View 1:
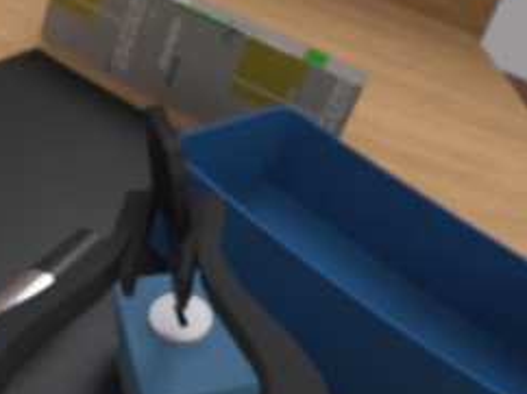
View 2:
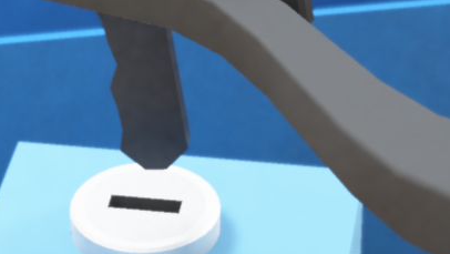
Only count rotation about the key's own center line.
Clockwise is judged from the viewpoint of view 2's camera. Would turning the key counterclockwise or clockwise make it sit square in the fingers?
Clockwise

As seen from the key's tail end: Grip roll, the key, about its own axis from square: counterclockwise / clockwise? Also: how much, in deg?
Counterclockwise, 23.1°

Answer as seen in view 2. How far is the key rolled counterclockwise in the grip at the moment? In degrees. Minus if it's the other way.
23.1

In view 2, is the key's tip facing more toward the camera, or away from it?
Away
